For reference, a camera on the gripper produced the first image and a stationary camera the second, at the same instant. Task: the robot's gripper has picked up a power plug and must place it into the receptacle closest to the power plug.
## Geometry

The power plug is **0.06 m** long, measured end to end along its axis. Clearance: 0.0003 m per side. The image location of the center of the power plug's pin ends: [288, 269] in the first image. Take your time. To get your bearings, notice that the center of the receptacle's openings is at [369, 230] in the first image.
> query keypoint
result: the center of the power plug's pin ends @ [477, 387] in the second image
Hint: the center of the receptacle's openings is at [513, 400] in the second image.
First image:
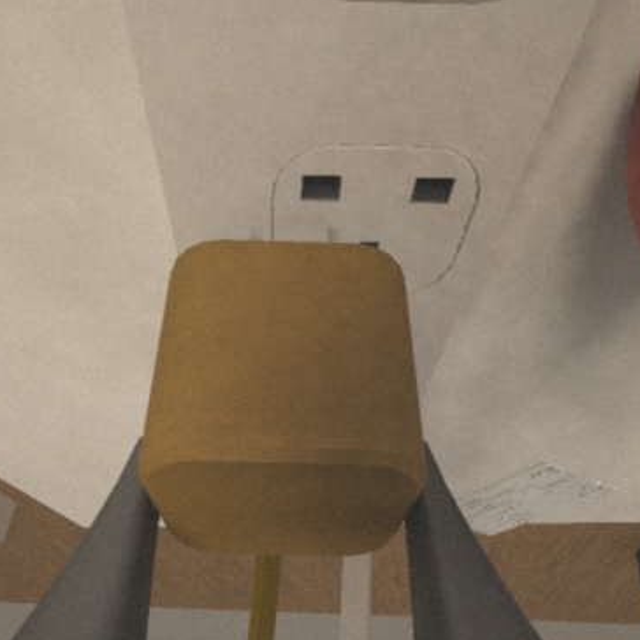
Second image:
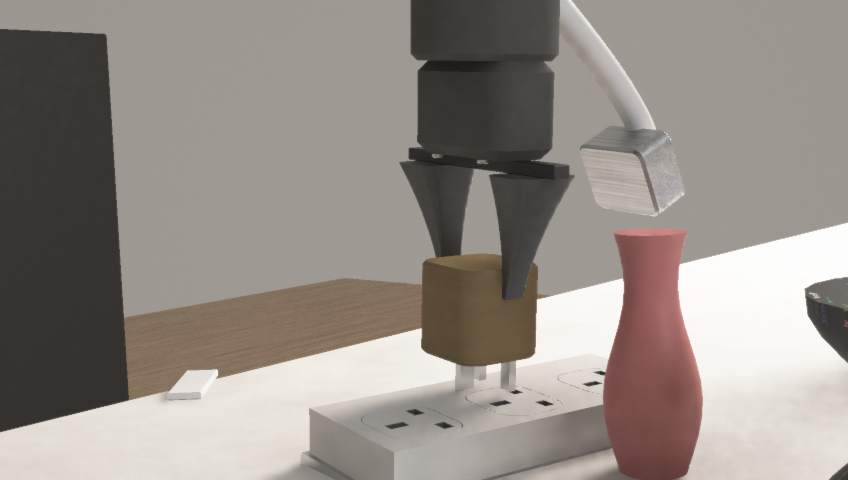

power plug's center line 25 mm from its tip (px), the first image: [286, 358]
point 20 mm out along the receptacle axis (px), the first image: [375, 301]
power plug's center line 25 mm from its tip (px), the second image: [478, 335]
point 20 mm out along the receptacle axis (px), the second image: [514, 358]
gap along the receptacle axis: 3.3 mm
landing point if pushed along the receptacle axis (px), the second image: [477, 394]
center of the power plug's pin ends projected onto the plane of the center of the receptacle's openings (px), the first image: [288, 259]

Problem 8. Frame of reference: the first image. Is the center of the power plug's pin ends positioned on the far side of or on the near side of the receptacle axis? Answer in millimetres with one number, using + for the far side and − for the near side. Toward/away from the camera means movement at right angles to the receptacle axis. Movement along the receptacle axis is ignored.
5.9

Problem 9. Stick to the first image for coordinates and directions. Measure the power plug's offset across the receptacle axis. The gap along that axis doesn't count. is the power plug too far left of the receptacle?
yes

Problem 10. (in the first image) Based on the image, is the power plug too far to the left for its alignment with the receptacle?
Yes
